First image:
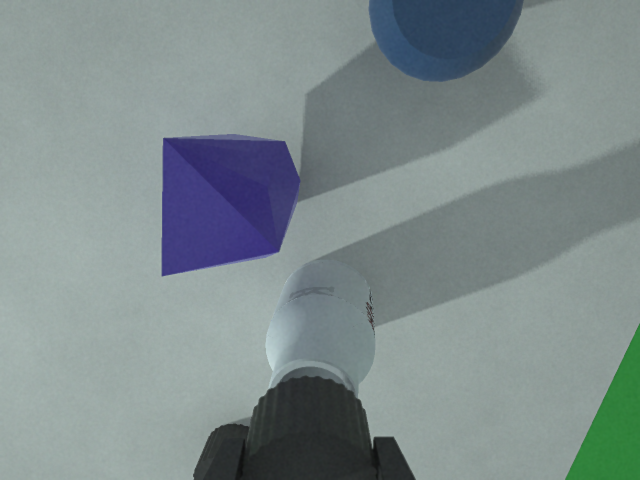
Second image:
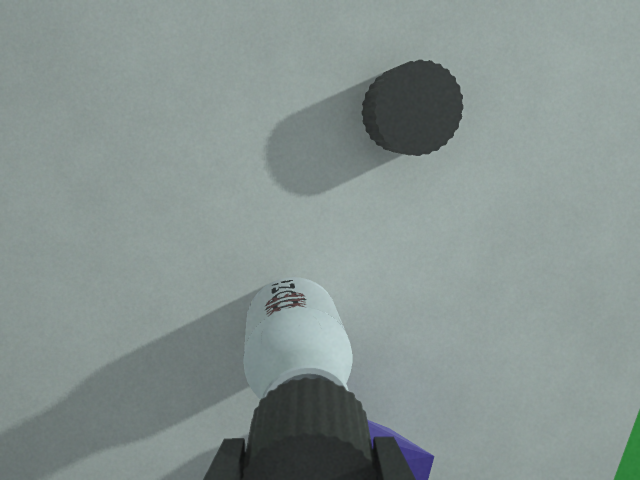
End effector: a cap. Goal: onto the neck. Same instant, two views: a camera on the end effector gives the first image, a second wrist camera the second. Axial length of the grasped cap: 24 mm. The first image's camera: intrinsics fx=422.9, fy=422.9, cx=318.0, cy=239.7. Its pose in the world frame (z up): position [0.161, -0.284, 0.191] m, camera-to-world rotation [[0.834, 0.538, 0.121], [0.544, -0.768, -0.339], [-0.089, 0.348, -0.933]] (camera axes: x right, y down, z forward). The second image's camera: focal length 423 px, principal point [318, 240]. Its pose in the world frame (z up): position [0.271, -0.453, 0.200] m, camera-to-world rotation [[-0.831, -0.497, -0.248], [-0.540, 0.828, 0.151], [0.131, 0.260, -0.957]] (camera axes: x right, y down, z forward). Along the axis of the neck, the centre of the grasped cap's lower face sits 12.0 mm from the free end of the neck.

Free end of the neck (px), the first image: [312, 397]
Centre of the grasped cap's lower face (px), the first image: [309, 425]
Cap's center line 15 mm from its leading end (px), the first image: [309, 462]
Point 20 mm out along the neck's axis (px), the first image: [306, 442]
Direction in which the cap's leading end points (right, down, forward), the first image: [-0.02, -0.31, 0.95]
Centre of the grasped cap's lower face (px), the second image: [309, 427]
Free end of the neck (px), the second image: [306, 406]
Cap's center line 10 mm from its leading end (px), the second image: [309, 450]
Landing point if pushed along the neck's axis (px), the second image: [305, 404]
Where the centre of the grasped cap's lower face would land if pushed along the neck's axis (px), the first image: [312, 399]
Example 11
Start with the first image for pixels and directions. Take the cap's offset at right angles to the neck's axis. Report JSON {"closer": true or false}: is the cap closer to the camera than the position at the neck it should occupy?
{"closer": false}
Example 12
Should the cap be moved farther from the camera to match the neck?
No
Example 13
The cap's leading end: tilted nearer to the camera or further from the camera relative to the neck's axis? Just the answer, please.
Further
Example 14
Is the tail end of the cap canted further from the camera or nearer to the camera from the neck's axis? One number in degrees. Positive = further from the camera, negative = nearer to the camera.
-3
